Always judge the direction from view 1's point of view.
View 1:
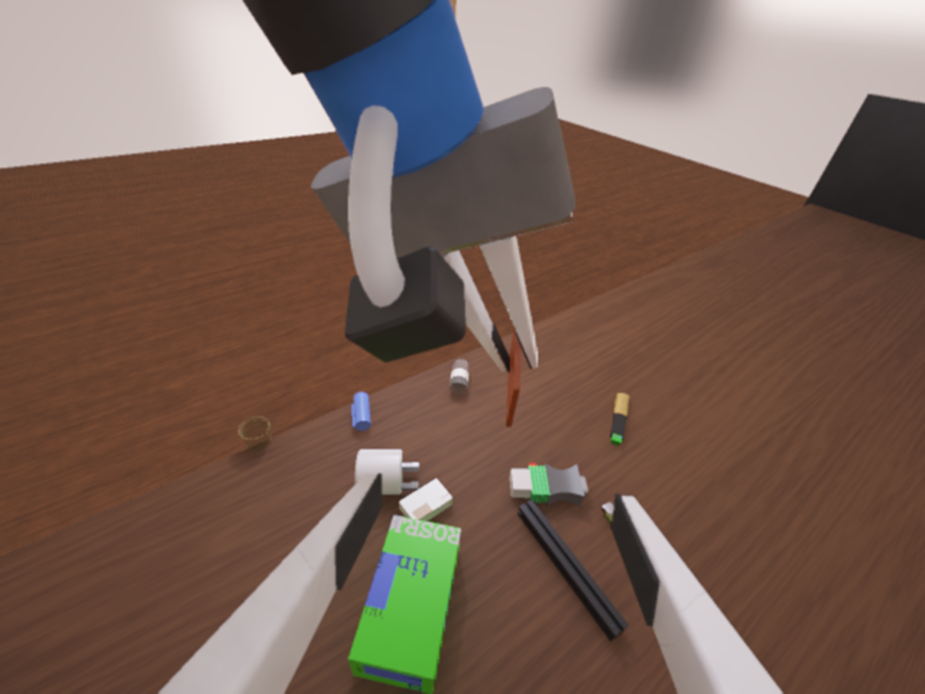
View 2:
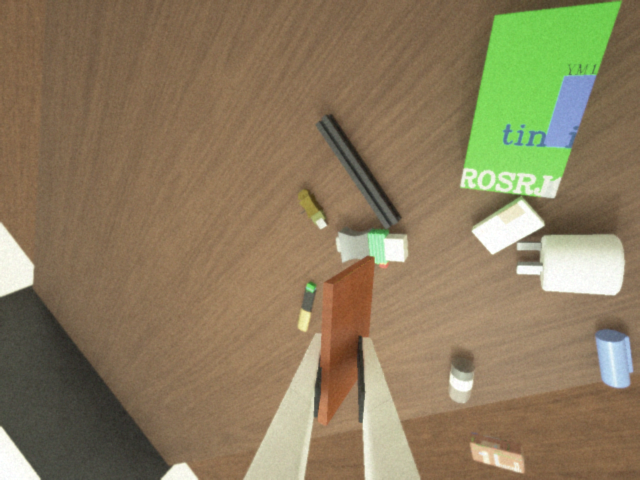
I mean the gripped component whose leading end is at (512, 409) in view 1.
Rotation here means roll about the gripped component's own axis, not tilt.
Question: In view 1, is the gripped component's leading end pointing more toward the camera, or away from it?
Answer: toward
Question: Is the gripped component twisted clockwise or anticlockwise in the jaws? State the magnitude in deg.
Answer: clockwise, 22.6°
